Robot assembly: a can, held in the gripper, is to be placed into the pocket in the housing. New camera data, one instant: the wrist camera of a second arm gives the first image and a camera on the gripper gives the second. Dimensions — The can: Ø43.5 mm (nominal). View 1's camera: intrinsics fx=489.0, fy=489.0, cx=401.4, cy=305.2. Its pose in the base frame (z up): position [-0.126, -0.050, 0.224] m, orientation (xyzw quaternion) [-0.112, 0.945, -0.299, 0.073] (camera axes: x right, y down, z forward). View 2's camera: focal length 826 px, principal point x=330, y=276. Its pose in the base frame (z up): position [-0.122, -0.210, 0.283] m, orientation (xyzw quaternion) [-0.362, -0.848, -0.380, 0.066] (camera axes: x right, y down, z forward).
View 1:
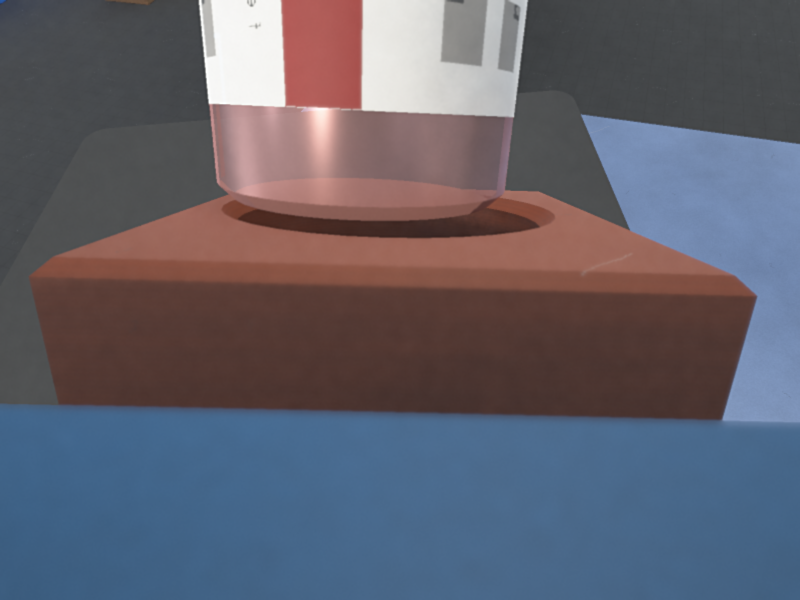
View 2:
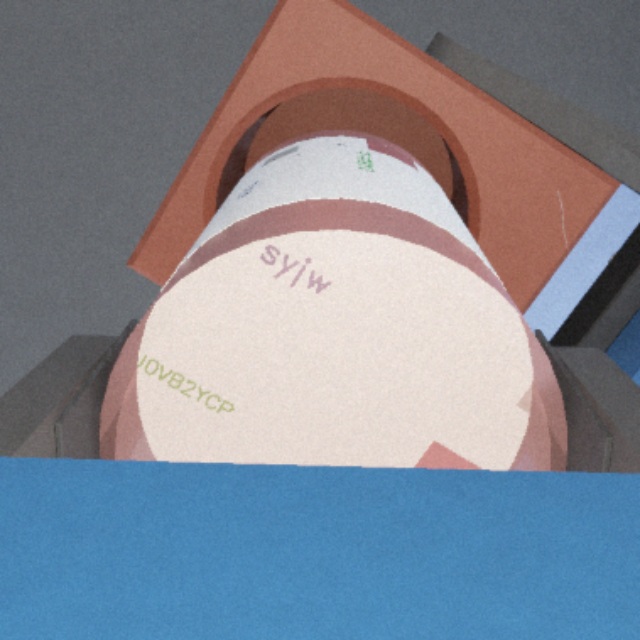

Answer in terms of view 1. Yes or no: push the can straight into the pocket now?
No. Tilt the can's tail end 2° farther from the camera, pivoting on its leading end. Move the can 4 mm right and 2 mm farther from the camera. Then push it straight in.
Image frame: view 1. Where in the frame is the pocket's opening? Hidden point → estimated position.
x=390, y=205
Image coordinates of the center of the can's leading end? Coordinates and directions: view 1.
x=364, y=194
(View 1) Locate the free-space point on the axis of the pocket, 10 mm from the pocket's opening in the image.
x=391, y=141
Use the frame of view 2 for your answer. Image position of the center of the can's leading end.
x=337, y=245
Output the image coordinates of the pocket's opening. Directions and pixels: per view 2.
x=340, y=219
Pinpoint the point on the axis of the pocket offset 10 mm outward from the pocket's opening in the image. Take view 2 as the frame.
x=338, y=231
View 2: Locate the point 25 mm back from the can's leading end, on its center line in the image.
x=336, y=284
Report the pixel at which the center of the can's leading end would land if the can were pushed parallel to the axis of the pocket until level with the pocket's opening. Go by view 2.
x=338, y=243
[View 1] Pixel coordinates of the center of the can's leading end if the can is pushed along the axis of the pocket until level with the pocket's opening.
x=364, y=206
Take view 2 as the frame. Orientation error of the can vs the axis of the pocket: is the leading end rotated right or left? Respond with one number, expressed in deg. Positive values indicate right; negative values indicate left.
-2
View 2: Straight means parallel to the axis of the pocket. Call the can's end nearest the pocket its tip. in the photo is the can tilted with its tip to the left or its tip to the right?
left
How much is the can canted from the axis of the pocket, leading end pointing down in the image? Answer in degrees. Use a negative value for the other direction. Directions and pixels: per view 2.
-1
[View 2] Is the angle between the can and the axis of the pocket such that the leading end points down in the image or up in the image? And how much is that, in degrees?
1° up
